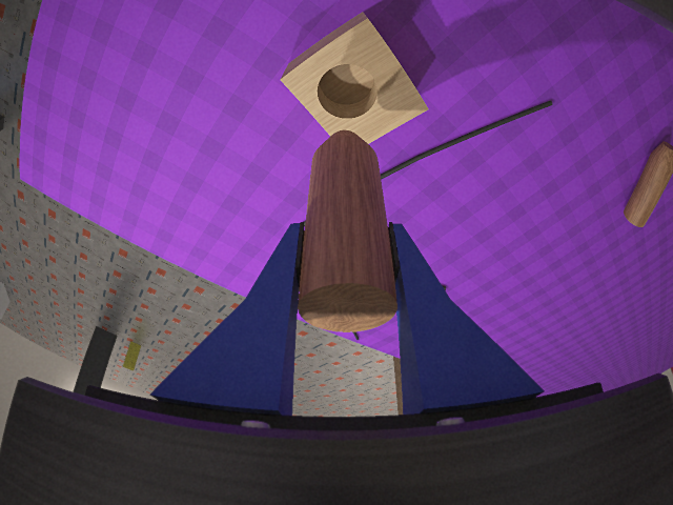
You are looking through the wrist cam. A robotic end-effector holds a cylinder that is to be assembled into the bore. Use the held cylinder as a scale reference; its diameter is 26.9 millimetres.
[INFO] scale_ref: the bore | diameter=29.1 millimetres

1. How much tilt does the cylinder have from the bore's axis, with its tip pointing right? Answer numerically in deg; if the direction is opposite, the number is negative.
0
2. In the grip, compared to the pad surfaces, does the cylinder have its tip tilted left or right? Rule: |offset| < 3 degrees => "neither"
neither
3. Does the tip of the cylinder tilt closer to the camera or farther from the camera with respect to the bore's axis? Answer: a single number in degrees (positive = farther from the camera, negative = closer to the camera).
-3
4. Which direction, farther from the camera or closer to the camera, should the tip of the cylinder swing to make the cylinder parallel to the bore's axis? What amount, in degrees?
Farther, 3 degrees
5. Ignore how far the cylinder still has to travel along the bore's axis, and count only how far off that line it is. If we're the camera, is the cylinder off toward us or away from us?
away from us
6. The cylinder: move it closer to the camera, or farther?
Closer
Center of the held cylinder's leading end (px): [344, 144]
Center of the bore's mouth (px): [347, 92]
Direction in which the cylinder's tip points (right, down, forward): [0.01, -0.77, 0.63]
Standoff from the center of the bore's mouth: 26.0 mm
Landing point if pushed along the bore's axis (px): [343, 120]
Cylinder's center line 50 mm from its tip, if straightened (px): [347, 218]
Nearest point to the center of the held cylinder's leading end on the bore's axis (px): [348, 112]
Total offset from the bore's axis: 15.5 mm
